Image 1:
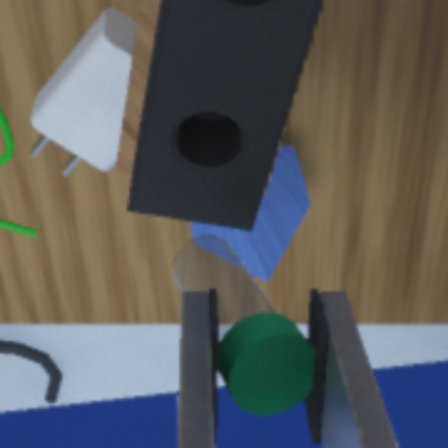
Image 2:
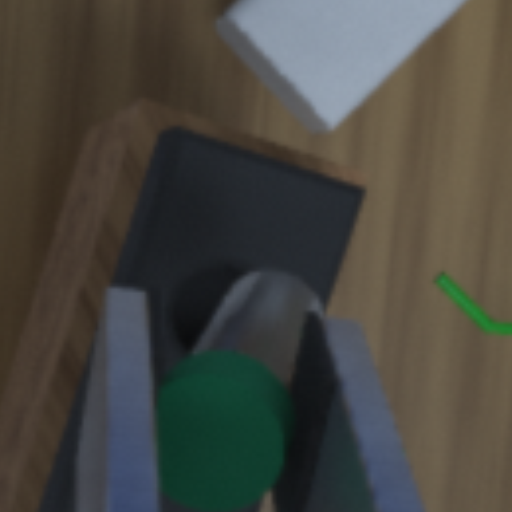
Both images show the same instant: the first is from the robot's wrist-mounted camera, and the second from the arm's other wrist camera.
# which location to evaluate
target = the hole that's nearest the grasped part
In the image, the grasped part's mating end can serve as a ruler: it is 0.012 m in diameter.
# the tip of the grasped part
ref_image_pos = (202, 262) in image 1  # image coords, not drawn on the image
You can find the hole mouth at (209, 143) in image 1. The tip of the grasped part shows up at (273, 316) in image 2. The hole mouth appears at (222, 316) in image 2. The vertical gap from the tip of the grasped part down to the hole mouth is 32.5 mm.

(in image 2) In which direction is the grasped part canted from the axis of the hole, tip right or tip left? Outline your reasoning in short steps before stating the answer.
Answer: Tip at (273, 316)
30 mm back along its center line: (227, 408)
If it were straight, that would be at (335, 335)
The difference has a component of 100.7 px left
At about 9.83 px/mm, that's 100.7 / 9.83 = 10.2 mm
Its back end leans asin(10.2 / 30) = 20° that way, so its tip points right
Answer: Right
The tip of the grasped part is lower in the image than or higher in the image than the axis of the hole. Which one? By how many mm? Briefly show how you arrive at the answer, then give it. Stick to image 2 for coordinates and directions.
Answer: Tip at (273, 316), hole at (222, 316)
Gap along the axis ≈ 32.5 mm
Pushed straight in, it lands at (225, 300)
Its miss has a component of 15.2 px up in the image
Scale that way ≈ 7.17 px/mm
Offset = 15.2 / 7.17 = 2.1 mm
Answer: Higher, 2.1 mm
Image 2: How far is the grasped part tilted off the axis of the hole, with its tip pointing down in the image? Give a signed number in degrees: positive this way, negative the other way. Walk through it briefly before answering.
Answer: Tip at (273, 316)
30 mm back along its center line: (227, 408)
If it were straight, that would be at (335, 335)
The difference has a component of 74.5 px down in the image
At about 9.92 px/mm, that's 74.5 / 9.92 = 7.5 mm
Its back end leans asin(7.5 / 30) = 14° that way, so its tip points up in the image
Answer: -14
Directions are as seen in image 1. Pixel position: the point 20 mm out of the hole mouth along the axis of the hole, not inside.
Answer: (205, 208)
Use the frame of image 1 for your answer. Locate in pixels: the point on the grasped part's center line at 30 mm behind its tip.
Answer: (254, 344)
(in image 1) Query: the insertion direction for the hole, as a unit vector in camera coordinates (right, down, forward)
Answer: [0.06, -0.76, 0.65]
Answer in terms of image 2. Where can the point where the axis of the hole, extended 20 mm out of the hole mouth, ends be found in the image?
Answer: (250, 326)
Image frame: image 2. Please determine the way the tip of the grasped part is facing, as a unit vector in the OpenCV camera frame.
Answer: [0.27, -0.36, 0.90]
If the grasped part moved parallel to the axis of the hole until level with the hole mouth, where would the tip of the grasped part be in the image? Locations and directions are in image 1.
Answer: (208, 152)
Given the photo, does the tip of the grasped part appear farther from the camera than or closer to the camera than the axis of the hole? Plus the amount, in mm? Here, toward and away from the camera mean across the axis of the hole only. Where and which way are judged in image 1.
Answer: Farther, 2.2 mm
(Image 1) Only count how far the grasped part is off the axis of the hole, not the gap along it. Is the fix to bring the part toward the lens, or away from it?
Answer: Toward the lens, 2.2 mm.
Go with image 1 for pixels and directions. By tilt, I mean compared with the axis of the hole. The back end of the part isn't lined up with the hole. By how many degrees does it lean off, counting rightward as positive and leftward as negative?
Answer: +17°
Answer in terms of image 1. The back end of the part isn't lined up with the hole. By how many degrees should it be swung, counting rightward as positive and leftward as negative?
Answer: -17°
